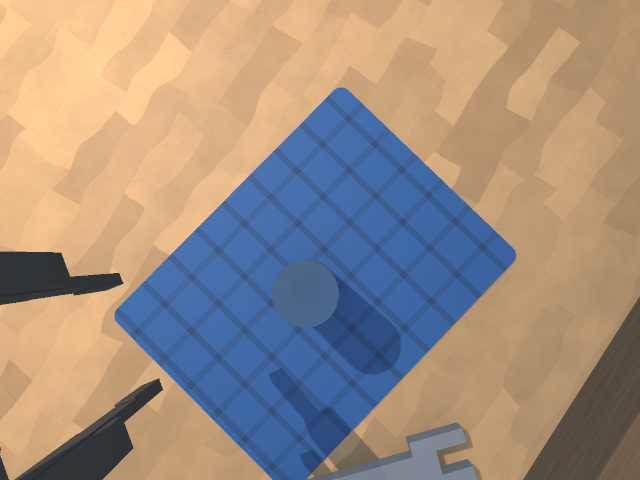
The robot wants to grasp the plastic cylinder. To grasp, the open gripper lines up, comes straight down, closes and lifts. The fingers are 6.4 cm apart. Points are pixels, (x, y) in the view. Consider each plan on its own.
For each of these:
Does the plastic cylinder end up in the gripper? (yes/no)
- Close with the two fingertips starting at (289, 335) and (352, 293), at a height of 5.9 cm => no
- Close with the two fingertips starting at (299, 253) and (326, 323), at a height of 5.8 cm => yes
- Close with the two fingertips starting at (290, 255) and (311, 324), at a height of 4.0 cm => yes
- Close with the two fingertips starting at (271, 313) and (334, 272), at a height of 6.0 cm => yes
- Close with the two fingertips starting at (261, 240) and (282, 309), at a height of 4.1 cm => no
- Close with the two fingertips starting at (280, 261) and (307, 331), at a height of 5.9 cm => yes
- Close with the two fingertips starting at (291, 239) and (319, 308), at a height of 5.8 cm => no
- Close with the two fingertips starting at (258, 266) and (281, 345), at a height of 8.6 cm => no
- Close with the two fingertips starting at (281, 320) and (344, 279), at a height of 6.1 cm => yes
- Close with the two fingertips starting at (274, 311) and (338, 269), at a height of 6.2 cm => yes
